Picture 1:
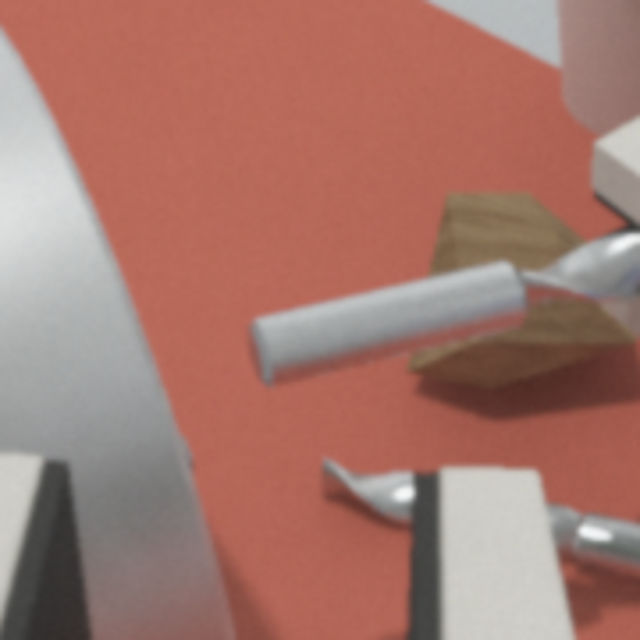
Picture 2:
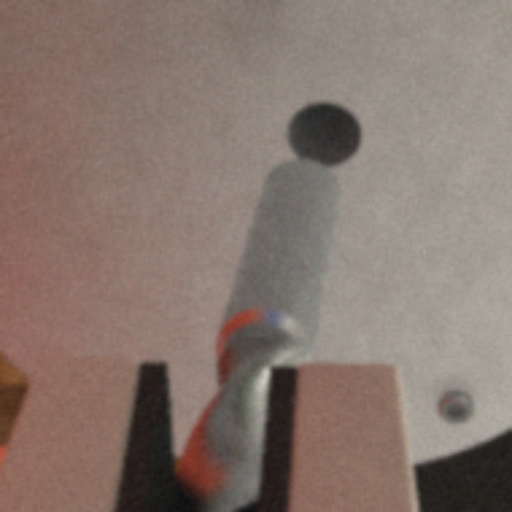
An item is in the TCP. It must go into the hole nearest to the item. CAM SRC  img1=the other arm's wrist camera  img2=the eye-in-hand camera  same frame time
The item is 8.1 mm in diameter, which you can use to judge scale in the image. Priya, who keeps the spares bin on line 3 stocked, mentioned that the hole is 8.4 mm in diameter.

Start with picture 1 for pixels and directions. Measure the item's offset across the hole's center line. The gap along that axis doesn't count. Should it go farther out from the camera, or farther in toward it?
Farther out from the camera, 1.4 mm.

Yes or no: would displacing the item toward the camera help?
No

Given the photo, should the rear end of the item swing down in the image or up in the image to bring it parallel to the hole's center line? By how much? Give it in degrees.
7° up

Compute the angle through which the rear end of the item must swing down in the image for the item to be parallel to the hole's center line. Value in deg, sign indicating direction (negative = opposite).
-7

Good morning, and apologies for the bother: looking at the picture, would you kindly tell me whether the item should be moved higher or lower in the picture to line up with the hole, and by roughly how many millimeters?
Higher, by 3.5 mm

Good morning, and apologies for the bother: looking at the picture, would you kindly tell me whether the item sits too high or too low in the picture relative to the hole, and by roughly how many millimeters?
Too low, by 3.5 mm

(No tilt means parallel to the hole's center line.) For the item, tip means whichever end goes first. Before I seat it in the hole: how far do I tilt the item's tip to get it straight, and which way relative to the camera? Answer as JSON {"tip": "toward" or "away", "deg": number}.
{"tip": "toward", "deg": 3}
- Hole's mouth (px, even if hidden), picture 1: (99, 380)
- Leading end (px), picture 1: (254, 355)
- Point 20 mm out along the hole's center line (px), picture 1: (263, 319)
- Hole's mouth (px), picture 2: (324, 135)
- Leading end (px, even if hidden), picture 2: (302, 191)
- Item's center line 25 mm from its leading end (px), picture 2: (272, 313)
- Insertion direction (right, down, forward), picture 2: [0.04, -0.48, 0.88]
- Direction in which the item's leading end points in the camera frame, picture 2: [0.09, -0.36, 0.93]
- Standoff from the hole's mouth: 17.2 mm
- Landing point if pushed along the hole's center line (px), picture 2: (310, 107)
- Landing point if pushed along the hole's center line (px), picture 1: (111, 409)
